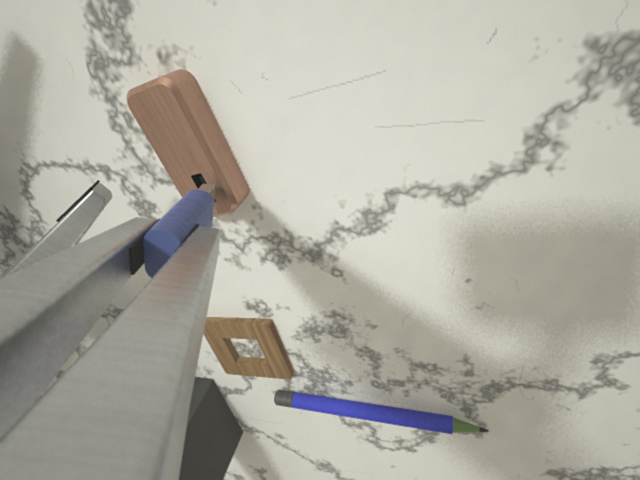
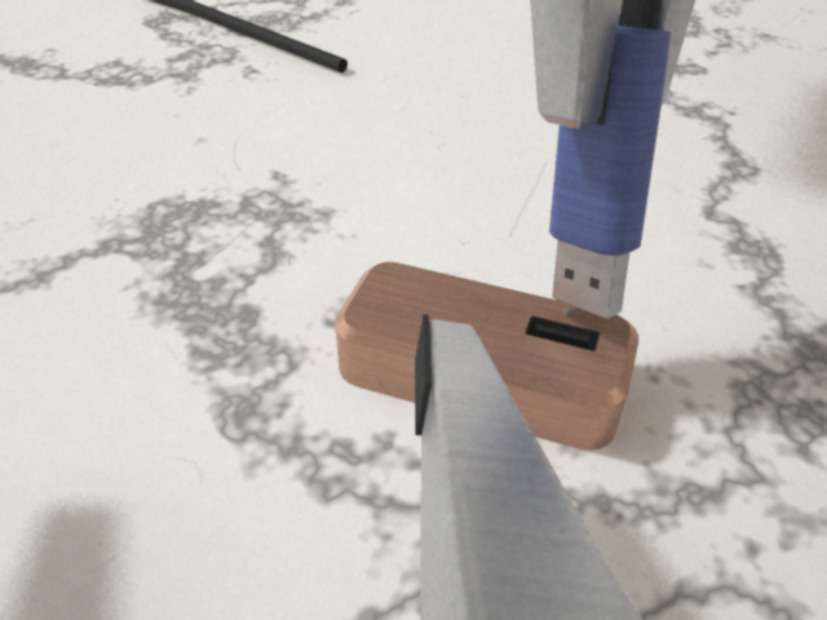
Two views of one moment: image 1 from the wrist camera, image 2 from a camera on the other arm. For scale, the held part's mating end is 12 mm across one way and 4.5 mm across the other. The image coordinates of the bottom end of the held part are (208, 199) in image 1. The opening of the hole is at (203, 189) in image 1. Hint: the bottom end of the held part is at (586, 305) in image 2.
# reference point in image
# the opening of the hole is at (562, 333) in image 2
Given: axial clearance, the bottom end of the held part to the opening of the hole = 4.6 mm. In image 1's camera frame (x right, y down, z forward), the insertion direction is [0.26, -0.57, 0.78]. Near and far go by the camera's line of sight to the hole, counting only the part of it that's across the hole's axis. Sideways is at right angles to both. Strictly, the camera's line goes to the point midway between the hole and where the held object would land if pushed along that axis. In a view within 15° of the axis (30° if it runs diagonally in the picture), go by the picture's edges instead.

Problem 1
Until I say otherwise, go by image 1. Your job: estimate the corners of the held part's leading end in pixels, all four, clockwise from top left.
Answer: (202, 183), (215, 185), (214, 215), (202, 213)
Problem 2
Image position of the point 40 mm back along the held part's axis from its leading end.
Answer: (170, 247)
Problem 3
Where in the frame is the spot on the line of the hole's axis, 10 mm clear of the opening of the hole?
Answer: (190, 202)
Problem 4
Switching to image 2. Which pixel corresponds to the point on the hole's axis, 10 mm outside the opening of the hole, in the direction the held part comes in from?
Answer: (570, 291)
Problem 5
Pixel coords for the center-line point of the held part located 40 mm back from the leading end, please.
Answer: (614, 69)
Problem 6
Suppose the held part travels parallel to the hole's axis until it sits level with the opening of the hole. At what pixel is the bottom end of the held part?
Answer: (582, 324)
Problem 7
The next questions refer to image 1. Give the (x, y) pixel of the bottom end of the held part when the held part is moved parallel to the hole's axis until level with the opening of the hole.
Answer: (214, 193)
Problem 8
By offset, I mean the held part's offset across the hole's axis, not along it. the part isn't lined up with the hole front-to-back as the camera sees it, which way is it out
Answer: forward, toward the camera
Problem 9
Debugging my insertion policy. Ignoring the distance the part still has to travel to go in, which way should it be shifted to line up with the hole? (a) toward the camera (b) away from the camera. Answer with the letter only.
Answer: b
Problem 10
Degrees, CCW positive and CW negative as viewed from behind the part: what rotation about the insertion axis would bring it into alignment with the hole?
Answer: 28.0°
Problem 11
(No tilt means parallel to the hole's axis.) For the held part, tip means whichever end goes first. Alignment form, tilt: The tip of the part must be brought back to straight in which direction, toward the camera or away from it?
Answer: The tip must be brought back 18.5° toward the camera.
